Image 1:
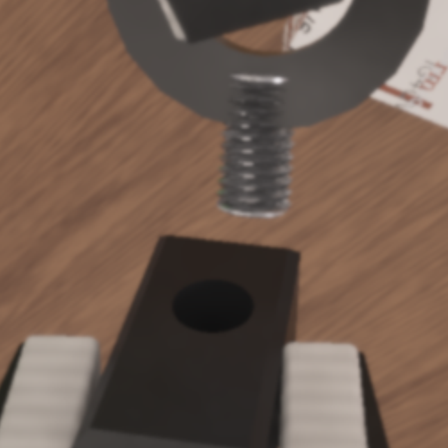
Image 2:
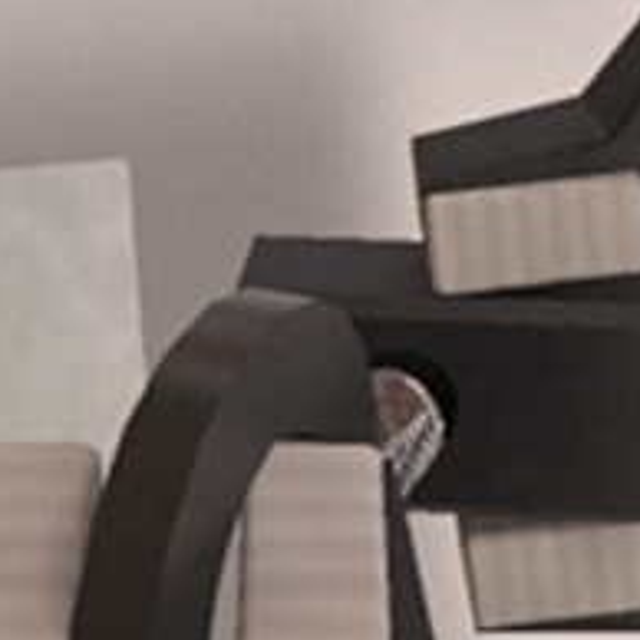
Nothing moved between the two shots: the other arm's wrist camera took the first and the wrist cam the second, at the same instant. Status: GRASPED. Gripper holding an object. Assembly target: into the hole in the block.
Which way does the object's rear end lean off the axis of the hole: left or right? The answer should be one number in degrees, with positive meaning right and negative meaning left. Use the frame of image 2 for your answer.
-18
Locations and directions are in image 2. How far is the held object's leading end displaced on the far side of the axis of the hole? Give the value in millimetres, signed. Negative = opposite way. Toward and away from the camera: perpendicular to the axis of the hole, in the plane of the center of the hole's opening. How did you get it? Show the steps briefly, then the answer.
Image 2: tip at [391, 422], hole at [401, 405]
Image 1: tip at [252, 207], hole at [213, 305]
Let g be the gap along the axis, d the offset away from image 2's camera, and s the offset to the right in image 2
s ≈ -0.6 mm
In image 2 it looks 1.2 mm out along the axis: 0.38 g + 0.93 d + 0.01 s = 1.2
In image 1 it looks 9.8 mm out along the axis: 0.78 g + 0.15 d - 0.61 s = 9.8
Solving: g = 12.9 mm, d = -4.0 mm
So: -4.0
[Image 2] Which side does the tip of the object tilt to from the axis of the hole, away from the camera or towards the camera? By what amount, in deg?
Towards, 2°
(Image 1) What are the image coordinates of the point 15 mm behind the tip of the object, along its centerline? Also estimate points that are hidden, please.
[262, 66]
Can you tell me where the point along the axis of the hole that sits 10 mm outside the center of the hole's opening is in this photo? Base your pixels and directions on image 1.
[214, 228]
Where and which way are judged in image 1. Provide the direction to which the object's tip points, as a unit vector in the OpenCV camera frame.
[-0.07, 1.00, 0.07]
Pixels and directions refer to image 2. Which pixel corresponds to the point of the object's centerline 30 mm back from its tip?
[209, 626]
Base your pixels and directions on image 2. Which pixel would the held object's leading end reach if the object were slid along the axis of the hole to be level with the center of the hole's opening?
[397, 356]
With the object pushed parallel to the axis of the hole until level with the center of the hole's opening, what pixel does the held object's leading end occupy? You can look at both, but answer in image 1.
[249, 307]
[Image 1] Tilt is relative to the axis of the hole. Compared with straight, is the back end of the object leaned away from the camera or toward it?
Away from the camera
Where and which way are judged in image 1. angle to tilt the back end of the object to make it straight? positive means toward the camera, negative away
+18°
